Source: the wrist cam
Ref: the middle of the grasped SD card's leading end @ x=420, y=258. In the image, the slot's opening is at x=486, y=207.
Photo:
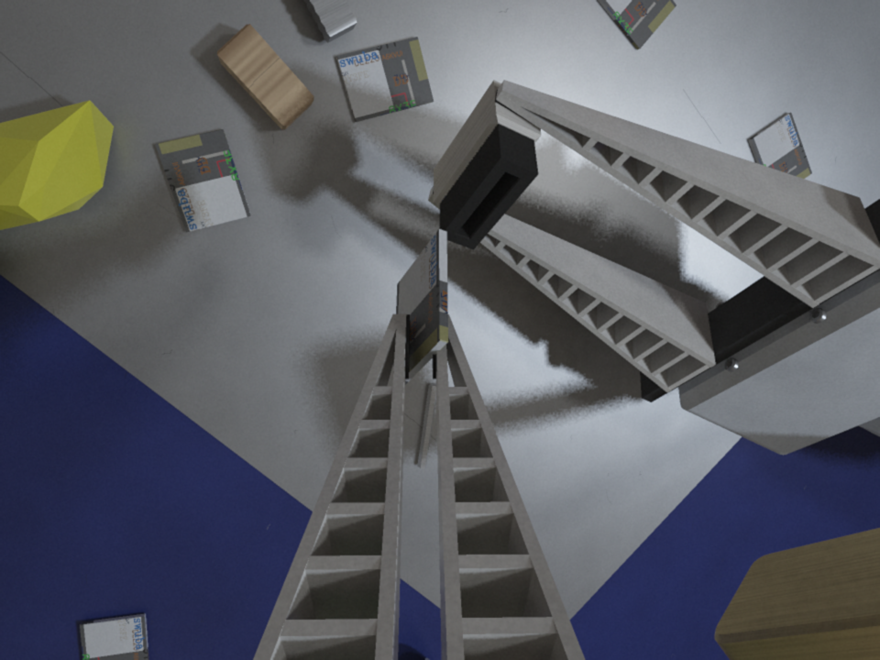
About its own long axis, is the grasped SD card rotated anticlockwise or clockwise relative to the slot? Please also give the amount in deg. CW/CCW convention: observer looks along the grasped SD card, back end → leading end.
clockwise, 0.1°
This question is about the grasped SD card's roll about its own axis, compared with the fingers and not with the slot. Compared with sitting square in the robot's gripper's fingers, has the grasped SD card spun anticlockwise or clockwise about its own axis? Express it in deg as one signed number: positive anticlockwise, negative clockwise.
-26.4
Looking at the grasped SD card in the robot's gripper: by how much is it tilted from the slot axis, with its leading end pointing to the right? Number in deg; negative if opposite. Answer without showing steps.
-0.5
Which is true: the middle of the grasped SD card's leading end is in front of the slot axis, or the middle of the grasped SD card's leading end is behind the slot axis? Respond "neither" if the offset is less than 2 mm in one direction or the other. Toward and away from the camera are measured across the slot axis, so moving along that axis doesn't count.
in front
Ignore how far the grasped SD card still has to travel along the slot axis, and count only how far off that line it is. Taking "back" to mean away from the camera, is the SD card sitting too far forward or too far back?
too far forward
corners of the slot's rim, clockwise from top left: x=505, y=172, x=518, y=178, x=469, y=238, x=456, y=233
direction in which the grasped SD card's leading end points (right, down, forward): [-0.01, -0.83, 0.56]
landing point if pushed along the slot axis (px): x=422, y=198
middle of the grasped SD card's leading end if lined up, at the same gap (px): x=489, y=267
